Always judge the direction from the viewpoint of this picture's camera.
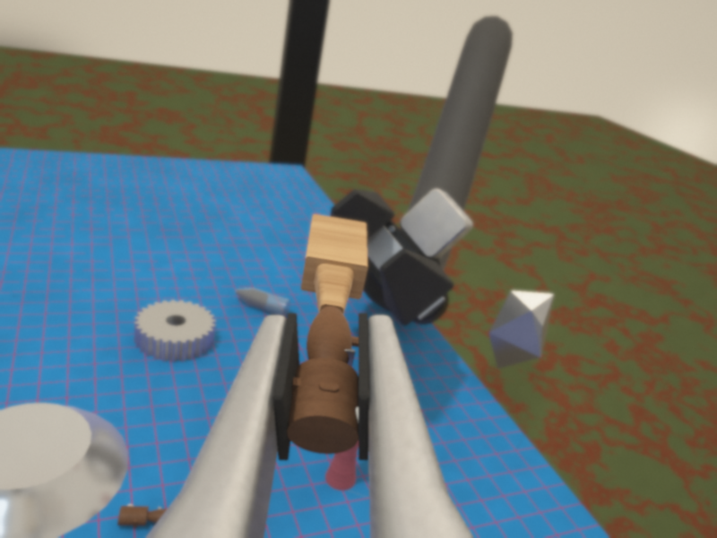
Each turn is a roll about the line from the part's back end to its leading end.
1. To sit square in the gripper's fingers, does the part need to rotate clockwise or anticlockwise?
anticlockwise
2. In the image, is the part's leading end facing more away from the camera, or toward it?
away
